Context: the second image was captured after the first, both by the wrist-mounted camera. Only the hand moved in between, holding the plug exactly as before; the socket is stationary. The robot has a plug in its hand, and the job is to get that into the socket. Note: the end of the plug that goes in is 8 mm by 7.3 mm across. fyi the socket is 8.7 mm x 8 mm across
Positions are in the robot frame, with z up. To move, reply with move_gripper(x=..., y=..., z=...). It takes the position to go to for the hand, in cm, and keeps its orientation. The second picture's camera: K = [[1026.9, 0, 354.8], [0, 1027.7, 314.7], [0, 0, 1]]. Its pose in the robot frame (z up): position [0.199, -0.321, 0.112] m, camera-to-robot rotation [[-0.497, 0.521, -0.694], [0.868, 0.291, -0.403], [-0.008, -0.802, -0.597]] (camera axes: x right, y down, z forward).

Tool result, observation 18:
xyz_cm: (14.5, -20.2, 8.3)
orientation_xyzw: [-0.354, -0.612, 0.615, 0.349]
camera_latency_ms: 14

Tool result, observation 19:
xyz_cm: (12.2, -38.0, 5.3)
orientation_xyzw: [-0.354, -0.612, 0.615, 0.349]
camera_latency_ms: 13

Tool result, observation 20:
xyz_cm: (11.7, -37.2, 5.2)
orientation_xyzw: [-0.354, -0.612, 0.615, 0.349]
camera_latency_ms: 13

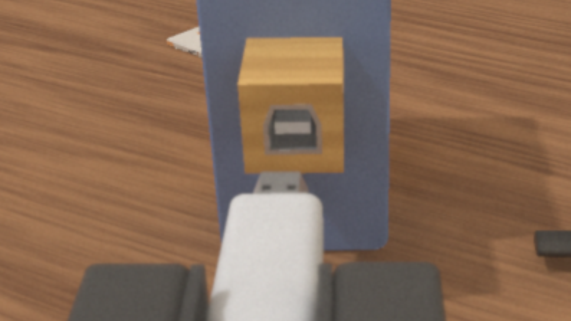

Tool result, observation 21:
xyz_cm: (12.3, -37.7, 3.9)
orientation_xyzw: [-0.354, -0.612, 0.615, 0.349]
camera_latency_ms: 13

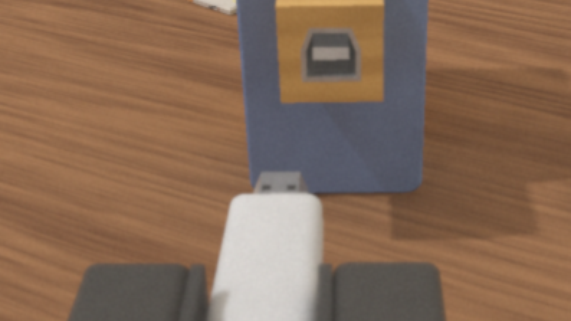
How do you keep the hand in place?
move_gripper(x=12.3, y=-37.7, z=3.9)
